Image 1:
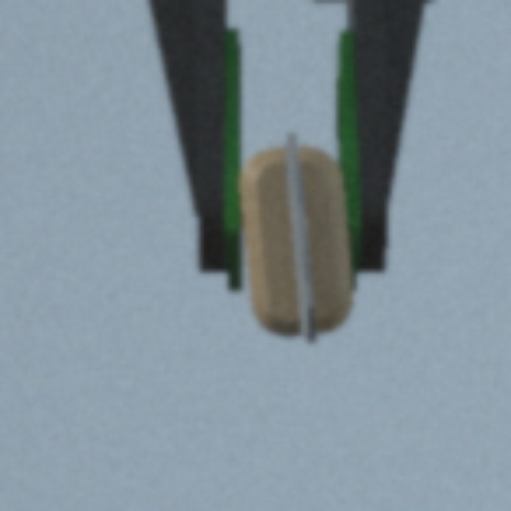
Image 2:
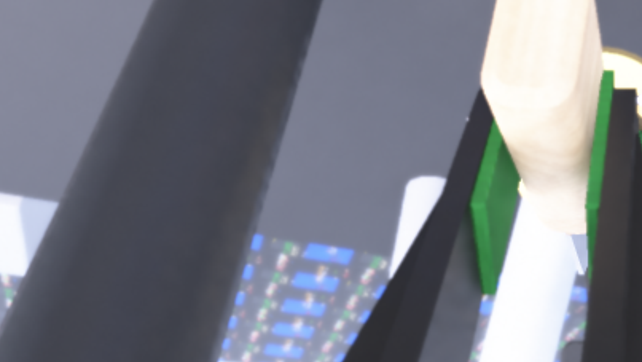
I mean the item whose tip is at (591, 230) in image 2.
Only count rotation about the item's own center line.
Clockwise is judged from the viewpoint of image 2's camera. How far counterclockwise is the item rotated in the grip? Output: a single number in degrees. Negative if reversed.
-5

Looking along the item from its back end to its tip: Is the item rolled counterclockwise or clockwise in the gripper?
Clockwise

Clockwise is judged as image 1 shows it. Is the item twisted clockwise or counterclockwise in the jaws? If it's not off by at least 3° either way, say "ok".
Counterclockwise

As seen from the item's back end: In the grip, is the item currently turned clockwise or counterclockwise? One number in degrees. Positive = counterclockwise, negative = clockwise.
-5
